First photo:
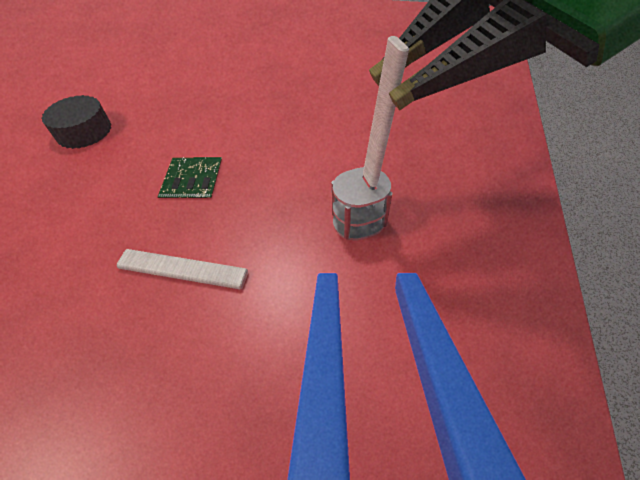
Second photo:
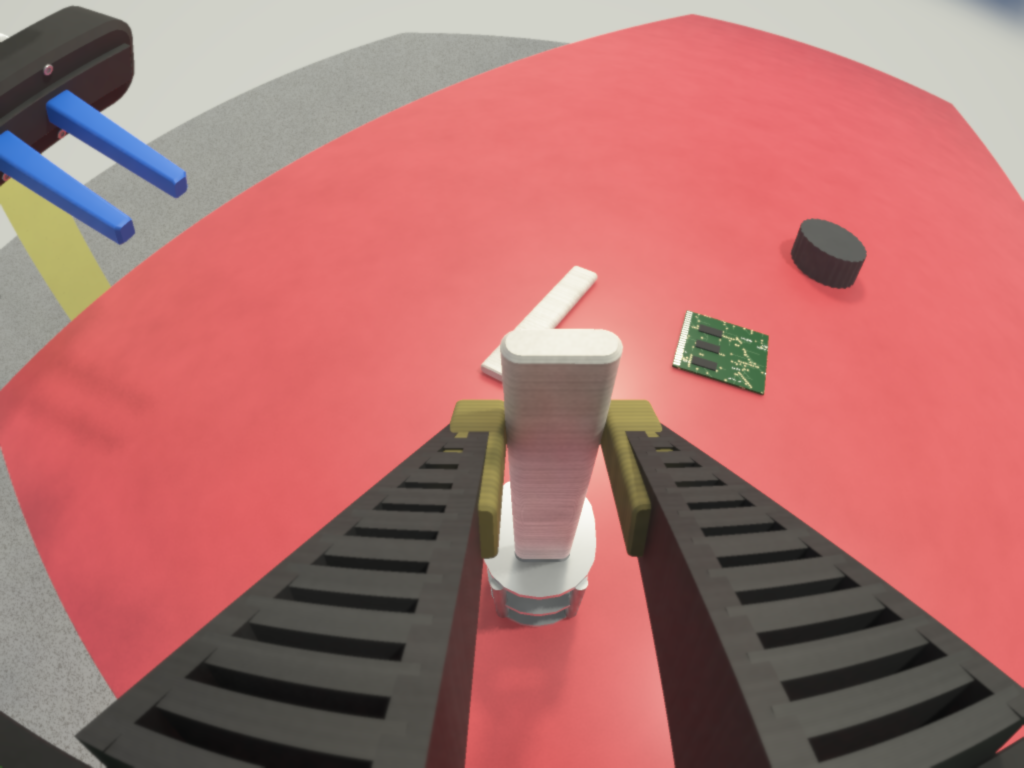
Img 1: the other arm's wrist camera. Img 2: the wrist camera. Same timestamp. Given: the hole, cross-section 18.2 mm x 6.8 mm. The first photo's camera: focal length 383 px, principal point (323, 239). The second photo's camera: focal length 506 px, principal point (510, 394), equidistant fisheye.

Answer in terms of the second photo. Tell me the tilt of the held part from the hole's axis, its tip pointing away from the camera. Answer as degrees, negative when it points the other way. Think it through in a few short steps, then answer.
Tip at (542, 550)
50 mm back along its center line: (548, 490)
If it were straight, that would be at (548, 473)
The difference has a component of 16.6 px closer to the camera
At about 3.69 px/mm, that's 16.6 / 3.69 = 4.5 mm
Its top leans asin(4.5 / 50) = 5° that way, so its tip points farther from the camera
Answer: 5
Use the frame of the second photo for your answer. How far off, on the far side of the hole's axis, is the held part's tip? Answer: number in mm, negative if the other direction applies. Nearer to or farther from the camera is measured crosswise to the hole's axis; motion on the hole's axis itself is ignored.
0.0
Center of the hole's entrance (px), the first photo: (369, 181)
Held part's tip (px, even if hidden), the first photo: (369, 179)
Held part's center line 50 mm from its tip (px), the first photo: (381, 124)
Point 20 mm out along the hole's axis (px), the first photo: (371, 162)
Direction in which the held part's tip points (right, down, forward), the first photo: [-0.06, 0.63, 0.78]
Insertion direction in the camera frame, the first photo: [0.02, 0.60, 0.80]
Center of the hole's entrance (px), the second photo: (542, 552)
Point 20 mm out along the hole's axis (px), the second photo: (544, 527)
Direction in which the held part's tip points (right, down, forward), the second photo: [0.03, 0.56, 0.83]
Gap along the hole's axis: 2.0 mm
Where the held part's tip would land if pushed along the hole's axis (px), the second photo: (542, 552)
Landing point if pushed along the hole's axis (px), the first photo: (369, 181)
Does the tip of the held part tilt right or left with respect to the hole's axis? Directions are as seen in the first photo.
Left
